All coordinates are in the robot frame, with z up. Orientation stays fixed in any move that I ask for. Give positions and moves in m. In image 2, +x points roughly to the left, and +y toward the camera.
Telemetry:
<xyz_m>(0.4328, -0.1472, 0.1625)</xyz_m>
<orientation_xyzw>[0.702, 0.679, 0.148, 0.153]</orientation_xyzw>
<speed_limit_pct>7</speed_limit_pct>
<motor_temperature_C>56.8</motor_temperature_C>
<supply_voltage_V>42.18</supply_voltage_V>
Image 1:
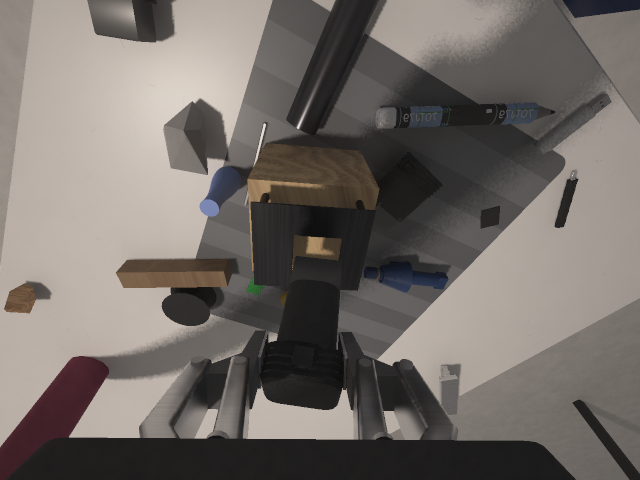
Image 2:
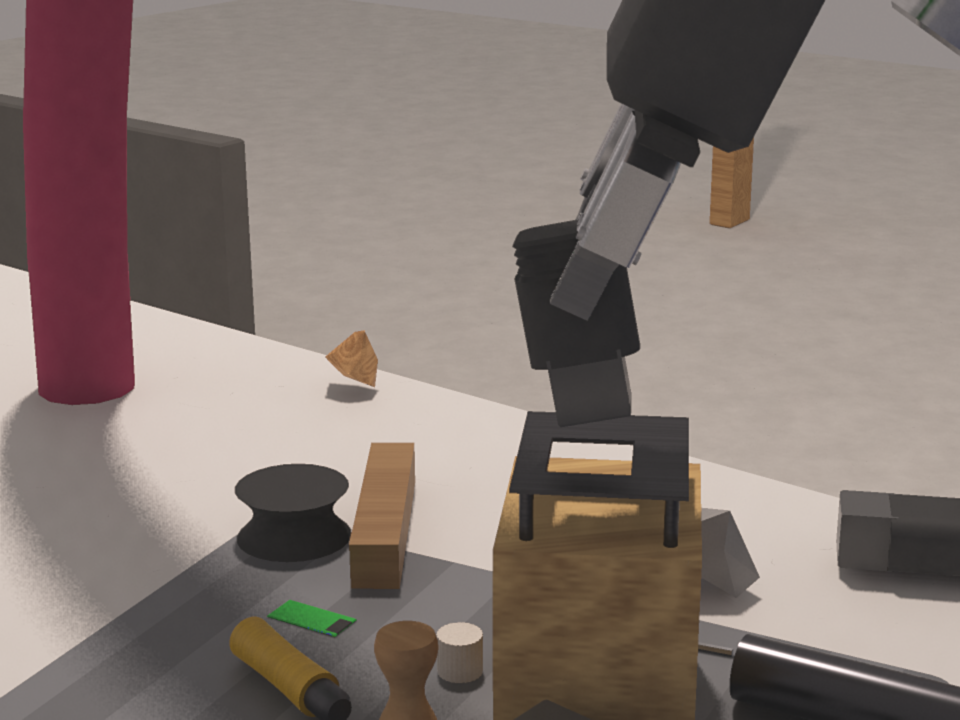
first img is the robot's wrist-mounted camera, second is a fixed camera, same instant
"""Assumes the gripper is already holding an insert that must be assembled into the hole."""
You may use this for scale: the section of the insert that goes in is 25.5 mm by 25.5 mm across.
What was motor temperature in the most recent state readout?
56.8 C

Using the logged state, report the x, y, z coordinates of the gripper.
(0.4328, -0.1472, 0.1625)

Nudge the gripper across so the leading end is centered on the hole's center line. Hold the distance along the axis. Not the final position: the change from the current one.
(0.0015, -0.0009, 0.0000)
